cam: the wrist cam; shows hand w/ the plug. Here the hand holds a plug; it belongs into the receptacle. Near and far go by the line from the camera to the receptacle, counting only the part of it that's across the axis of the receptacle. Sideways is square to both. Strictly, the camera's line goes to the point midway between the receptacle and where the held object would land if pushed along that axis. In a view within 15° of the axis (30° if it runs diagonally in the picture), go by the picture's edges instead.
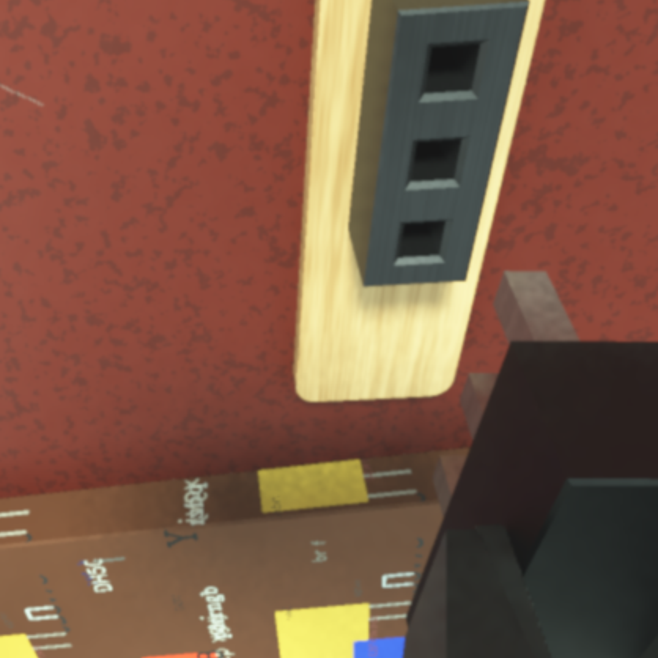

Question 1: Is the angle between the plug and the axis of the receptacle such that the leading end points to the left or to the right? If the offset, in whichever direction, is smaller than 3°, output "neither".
neither
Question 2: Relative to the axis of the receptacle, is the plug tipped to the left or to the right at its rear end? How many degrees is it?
1° left
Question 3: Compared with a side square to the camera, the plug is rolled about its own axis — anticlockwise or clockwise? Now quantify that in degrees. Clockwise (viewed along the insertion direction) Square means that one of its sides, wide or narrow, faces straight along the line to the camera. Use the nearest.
28° clockwise
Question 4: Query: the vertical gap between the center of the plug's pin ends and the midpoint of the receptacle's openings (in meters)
0.0401
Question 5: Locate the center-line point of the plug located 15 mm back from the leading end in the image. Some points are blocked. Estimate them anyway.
(524, 506)
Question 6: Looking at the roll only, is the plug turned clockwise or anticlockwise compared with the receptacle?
clockwise
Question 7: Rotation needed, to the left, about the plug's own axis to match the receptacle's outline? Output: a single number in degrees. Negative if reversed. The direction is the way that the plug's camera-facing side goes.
4
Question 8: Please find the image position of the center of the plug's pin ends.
(482, 386)
